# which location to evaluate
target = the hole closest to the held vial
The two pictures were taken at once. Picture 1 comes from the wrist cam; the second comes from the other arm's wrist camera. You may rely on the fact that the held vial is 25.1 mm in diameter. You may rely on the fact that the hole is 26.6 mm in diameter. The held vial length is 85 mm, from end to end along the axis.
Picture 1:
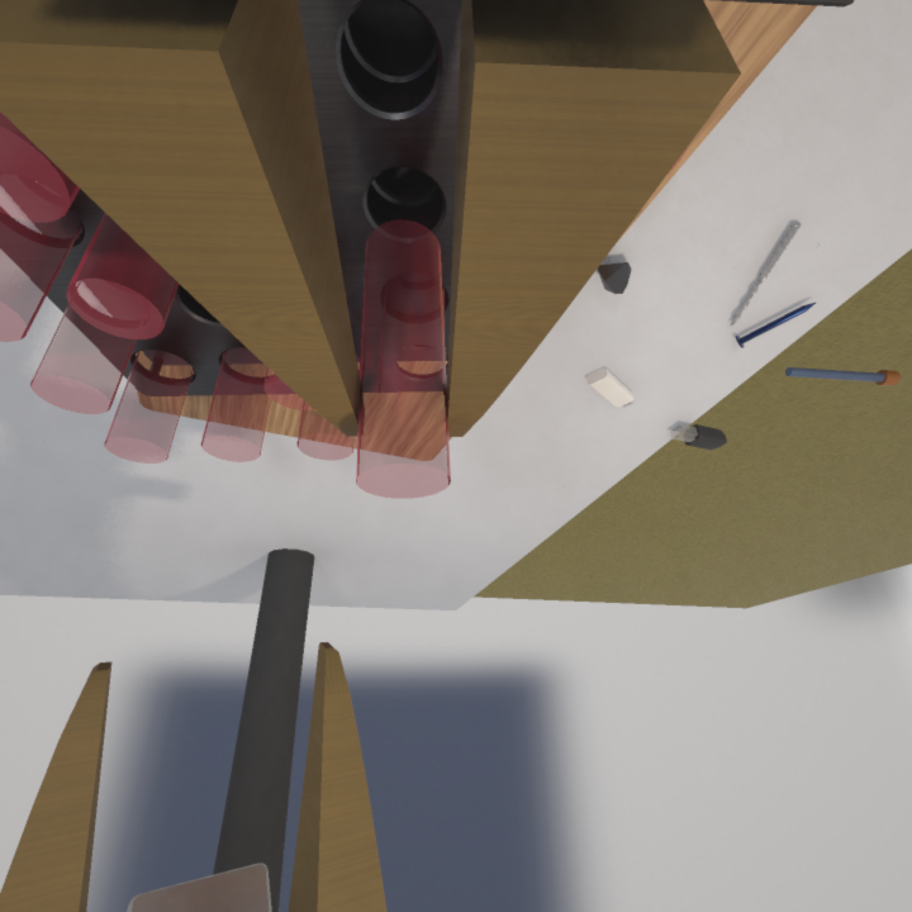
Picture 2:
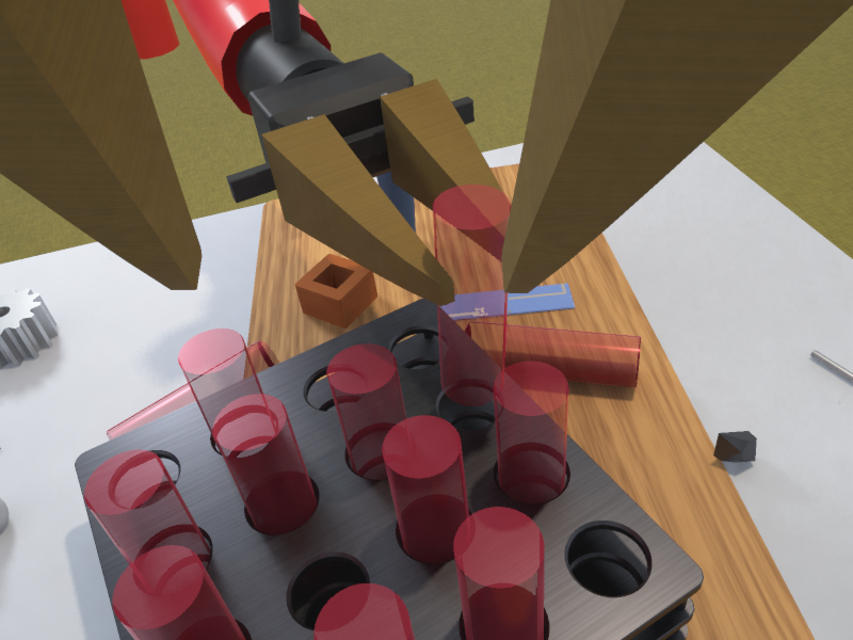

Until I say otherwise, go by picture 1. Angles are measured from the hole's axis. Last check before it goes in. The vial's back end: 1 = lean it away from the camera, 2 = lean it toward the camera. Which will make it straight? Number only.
2
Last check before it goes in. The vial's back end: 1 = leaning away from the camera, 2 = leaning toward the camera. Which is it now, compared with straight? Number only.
1
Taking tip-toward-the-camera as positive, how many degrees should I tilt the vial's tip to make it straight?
-3 degrees
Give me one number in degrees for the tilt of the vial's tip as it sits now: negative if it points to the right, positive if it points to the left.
+2°
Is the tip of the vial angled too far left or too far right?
Too far left
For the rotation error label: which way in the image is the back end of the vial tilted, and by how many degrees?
Right, 2°
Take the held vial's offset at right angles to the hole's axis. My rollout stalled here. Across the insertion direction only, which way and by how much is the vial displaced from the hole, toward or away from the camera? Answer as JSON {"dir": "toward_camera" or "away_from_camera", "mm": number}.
{"dir": "away_from_camera", "mm": 4.3}
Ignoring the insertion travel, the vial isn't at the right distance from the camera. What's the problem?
It's too far from the camera.
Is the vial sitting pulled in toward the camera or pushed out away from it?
Pushed out away from the camera, 4.3 mm.
